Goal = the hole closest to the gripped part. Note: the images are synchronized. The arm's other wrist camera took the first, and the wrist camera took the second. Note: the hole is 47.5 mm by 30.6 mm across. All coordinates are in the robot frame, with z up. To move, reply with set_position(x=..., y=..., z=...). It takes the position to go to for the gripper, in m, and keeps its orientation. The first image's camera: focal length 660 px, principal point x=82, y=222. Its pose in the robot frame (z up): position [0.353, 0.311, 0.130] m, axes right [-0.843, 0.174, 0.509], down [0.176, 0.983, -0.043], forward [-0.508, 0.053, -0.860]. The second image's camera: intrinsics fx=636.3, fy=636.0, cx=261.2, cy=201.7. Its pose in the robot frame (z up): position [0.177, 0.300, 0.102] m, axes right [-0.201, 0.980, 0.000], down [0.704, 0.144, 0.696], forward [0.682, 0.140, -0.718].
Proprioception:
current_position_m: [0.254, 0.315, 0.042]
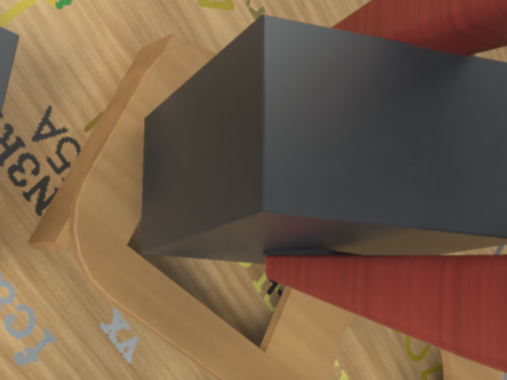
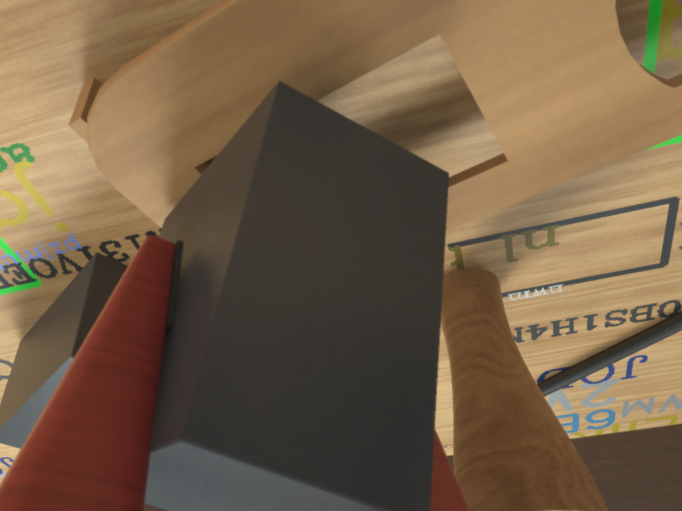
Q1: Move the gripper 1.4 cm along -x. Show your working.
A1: Now at [0.254, 0.315, 0.042]
Move by [-0.014, 0.000, 0.000]
x: 0.254 - 0.014 = 0.240
y: 0.315 + 0.000 = 0.315
z: 0.042 + 0.000 = 0.042
Answer: set_position(x=0.240, y=0.315, z=0.042)
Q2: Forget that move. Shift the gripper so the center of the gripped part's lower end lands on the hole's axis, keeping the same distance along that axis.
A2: set_position(x=0.252, y=0.326, z=0.042)
